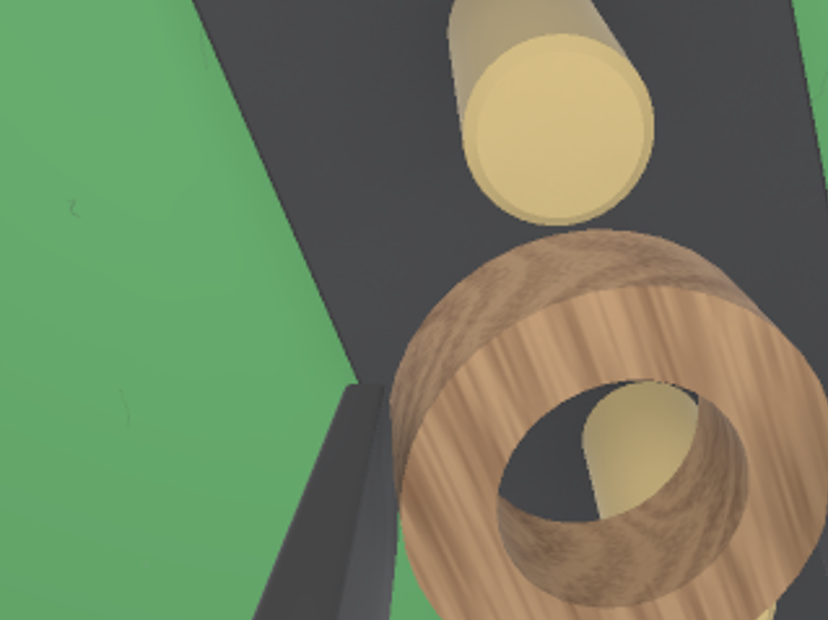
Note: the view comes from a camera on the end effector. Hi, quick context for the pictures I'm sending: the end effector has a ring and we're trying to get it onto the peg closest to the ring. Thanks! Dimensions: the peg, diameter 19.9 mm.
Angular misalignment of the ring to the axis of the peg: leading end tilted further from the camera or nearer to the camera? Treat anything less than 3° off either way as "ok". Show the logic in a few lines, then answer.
If it were straight, the ring would be seen about 30° from end-on
It's seen about 29° from end-on
Its rear end leans 30 - 29 = 1° nearer to the camera, so its leading end points further from the camera
=> ok

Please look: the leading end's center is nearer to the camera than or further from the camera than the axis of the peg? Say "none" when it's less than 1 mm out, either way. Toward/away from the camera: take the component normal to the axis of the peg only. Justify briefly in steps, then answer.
Leading end at [587, 422], peg at [560, 137]
Gap along the axis ≈ 26.2 mm
Pushed straight on, it lands at [556, 307]
Its miss has a component of 160.7 px further from the camera
Scale that way ≈ 8.95 px/mm
Offset = 160.7 / 8.95 = 18.0 mm
=> Further

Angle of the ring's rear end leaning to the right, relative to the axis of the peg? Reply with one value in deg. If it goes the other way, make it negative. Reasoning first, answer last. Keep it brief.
Leading end at [587, 422]
10 mm back along its center line: [611, 472]
If it were straight, that would be at [601, 479]
The difference has a component of 11.5 px to the right
At about 11.71 px/mm, that's 11.5 / 11.71 = 1.0 mm
Its rear end leans asin(1.0 / 10) = 6° that way, so its leading end points to the left
=> 6
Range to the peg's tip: 13.3 cm
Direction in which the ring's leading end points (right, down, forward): [-0.19, -0.46, 0.87]
